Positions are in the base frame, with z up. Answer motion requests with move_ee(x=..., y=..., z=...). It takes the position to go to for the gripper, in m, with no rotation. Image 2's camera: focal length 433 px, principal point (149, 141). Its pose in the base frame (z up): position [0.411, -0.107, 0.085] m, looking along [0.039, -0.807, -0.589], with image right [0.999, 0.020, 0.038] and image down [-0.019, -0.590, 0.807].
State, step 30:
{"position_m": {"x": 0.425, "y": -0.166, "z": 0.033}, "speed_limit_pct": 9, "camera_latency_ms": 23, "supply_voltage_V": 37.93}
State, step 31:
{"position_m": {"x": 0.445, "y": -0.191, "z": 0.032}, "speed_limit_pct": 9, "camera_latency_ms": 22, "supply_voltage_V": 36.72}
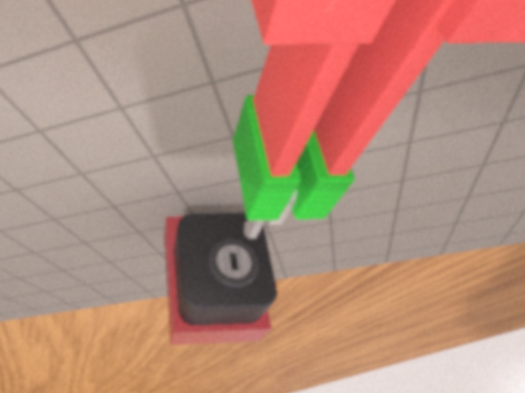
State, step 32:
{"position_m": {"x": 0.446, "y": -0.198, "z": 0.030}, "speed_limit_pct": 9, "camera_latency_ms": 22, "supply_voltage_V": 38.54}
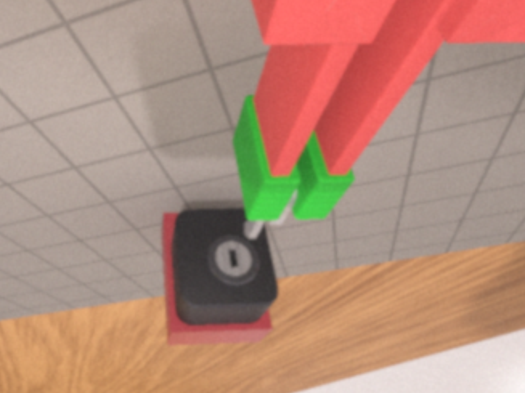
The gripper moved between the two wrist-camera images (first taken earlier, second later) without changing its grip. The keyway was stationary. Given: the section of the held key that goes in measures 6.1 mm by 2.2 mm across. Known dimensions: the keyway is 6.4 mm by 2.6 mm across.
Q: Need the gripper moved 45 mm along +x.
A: move_ee(x=0.491, y=-0.198, z=0.030)
